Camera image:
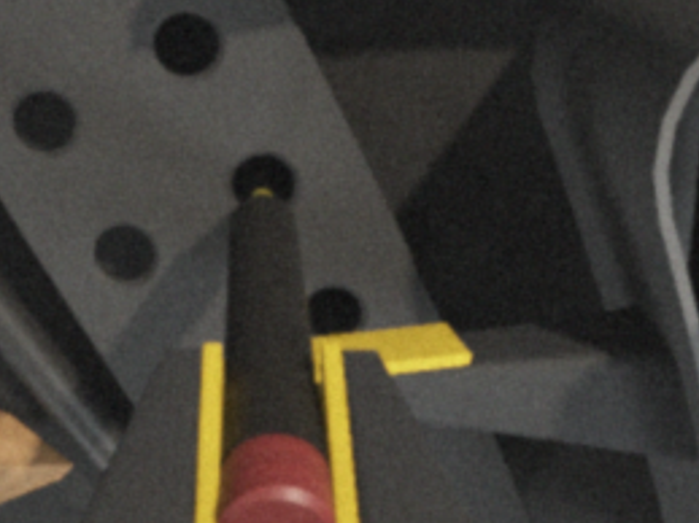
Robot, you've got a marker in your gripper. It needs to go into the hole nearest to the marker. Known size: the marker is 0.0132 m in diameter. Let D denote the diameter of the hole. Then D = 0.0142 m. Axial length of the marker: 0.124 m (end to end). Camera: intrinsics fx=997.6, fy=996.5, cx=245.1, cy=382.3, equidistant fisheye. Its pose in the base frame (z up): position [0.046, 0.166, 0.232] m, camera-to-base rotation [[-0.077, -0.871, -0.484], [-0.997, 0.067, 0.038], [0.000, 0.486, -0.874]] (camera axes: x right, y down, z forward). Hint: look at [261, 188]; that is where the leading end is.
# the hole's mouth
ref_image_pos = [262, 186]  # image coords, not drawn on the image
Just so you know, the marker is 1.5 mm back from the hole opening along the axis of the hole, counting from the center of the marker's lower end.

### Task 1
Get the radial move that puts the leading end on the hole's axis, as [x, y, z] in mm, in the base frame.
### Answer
[-0.2, -0.4, 0.0]

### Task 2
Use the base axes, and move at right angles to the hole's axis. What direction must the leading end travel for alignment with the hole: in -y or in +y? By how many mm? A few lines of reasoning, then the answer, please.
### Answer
Move right ≈ 0.4 mm, along [-0.02, -1.00, 0.00]
Move away from the camera ≈ 0.2 mm, along [-1.00, 0.02, 0.00]
y: 0.4 × -1.0 + 0.2 × 0.02 = -0.4 mm
Answer: -y, 0.4 mm

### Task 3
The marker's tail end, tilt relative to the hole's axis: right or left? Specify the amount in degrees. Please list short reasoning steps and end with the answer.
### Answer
Leading end at [261, 188]
50 mm back along its center line: [265, 275]
If it were straight, that would be at [265, 276]
The difference has a component of 0.1 px right
At about 5.76 px/mm, that's 0.1 / 5.76 = 0.0 mm
Its tail end leans asin(0.0 / 50) = 0° that way
Answer: 0 degrees

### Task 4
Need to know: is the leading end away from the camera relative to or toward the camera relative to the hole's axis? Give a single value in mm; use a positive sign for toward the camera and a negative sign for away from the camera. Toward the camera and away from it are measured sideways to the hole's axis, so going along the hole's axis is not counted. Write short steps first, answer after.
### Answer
Leading end at [261, 188], hole at [262, 186]
Gap along the axis ≈ 1.5 mm
Pushed straight in, it lands at [261, 186]
Its miss has a component of 0.7 px toward the camera
Scale that way ≈ 4.28 px/mm
Offset = 0.7 / 4.28 = 0.2 mm
Answer: +0.2

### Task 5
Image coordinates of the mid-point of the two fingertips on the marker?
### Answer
[270, 381]

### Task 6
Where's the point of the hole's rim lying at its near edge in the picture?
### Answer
[261, 156]

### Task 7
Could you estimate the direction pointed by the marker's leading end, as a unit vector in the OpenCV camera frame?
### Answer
[0.00, -0.48, 0.88]

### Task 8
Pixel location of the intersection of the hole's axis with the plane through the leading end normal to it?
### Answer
[263, 188]

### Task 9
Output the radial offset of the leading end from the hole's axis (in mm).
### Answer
0.4 mm
